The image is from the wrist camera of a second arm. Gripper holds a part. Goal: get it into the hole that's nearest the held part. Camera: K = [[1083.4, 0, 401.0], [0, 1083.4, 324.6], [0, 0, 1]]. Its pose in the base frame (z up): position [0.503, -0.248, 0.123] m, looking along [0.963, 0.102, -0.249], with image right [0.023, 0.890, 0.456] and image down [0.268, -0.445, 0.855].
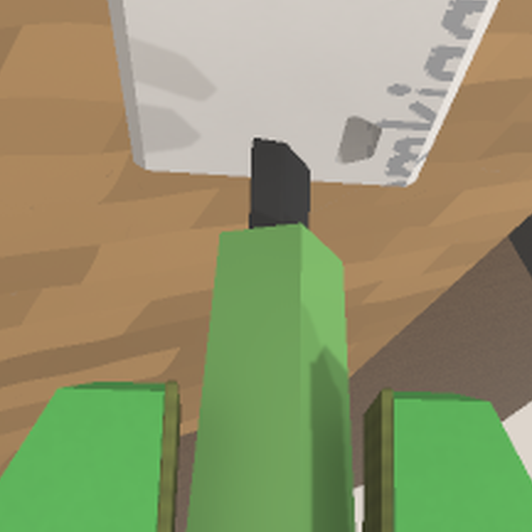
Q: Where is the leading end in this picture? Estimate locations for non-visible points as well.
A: (286, 157)
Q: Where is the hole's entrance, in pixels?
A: (359, 142)
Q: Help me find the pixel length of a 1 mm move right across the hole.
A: 12.9
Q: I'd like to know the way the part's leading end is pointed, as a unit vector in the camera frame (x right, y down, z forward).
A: [0.00, -0.96, 0.27]
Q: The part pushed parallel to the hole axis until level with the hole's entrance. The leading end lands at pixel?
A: (287, 108)
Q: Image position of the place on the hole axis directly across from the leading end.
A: (359, 188)
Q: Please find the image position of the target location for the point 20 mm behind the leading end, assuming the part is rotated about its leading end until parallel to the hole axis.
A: (278, 434)
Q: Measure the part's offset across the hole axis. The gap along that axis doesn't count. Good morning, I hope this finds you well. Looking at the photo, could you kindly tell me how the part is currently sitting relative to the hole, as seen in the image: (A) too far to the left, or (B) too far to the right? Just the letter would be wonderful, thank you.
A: A
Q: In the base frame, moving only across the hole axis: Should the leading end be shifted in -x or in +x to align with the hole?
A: +x
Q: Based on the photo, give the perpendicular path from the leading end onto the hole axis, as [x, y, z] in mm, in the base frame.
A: [5.8, 4.3, 2.2]
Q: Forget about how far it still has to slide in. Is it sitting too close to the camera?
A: Yes
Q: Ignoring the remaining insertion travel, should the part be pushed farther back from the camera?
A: Yes.
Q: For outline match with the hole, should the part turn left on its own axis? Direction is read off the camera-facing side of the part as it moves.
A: No
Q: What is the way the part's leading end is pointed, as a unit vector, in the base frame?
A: [0.00, 0.45, -0.89]
